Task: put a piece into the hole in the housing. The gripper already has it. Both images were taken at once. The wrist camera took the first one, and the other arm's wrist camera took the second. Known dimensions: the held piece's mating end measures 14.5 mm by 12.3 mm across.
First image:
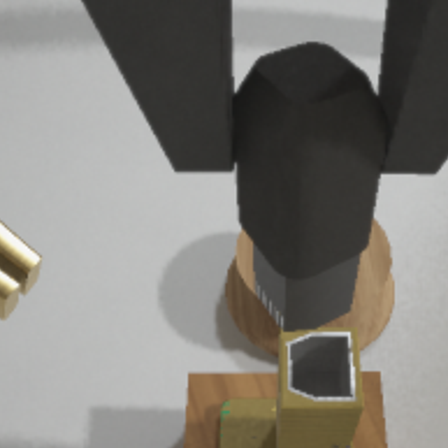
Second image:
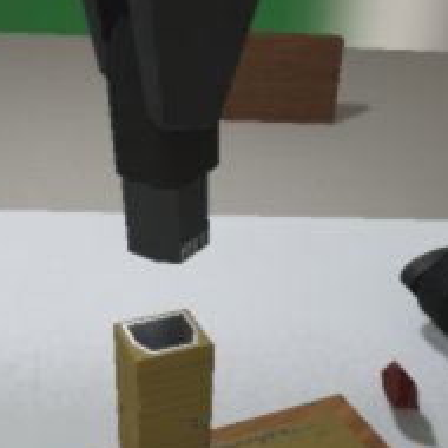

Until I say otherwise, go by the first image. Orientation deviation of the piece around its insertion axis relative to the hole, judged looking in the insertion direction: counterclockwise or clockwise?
counterclockwise
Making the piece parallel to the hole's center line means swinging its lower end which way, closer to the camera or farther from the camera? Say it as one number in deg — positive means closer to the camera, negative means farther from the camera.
-3
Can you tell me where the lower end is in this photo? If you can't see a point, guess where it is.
[298, 297]
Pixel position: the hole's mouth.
[320, 365]
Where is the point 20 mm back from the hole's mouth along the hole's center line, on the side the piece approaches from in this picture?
[328, 316]
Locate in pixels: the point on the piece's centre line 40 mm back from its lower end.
[309, 111]
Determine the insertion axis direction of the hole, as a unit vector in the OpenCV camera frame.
[0.00, 0.59, 0.81]
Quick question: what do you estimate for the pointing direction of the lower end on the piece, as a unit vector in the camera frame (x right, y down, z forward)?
[0.01, 0.64, 0.77]
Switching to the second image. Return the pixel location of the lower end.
[172, 246]
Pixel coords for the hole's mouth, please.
[163, 333]
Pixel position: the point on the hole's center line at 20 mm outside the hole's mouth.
[163, 259]
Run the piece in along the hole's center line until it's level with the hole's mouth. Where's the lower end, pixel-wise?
[171, 346]
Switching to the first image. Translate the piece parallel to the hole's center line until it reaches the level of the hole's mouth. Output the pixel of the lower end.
[293, 365]
